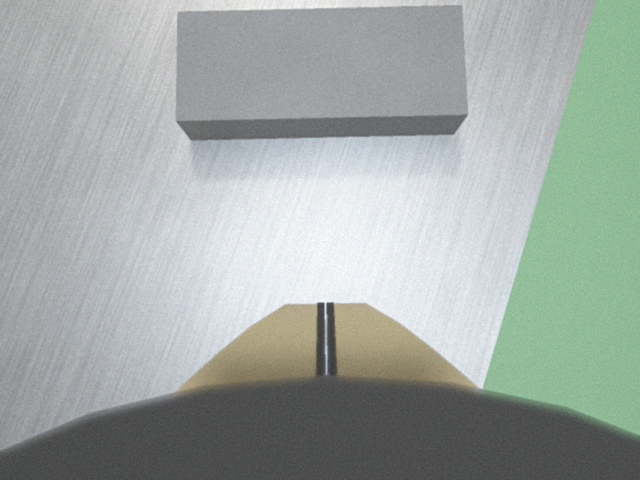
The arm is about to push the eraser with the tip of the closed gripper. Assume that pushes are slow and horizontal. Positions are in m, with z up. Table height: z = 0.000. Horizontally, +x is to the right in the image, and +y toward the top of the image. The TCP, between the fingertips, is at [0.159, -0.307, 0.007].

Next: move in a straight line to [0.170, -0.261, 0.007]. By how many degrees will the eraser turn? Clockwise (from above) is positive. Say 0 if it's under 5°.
-18

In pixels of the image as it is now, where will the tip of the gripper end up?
[375, 78]

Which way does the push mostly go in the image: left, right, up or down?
up

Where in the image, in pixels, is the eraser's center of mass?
[320, 75]
